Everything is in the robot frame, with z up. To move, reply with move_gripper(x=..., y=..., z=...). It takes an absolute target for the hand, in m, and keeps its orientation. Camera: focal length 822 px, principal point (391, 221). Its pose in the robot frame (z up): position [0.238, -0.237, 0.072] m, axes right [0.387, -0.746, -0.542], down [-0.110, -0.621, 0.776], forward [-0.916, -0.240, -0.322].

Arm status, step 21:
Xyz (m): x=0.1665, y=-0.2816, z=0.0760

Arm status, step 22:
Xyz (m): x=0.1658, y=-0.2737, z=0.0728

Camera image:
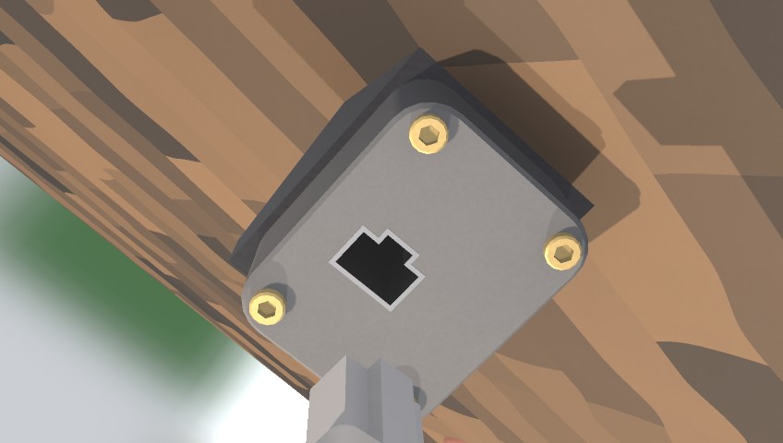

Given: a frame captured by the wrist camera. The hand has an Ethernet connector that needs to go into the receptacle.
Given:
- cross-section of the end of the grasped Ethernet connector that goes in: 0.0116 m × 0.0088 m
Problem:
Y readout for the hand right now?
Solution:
-0.2737 m
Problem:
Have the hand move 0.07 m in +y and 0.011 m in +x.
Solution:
move_gripper(x=0.1768, y=-0.2037, z=0.0728)
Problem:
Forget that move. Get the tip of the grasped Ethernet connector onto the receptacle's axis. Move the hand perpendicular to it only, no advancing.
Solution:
move_gripper(x=0.1659, y=-0.2750, z=0.0726)
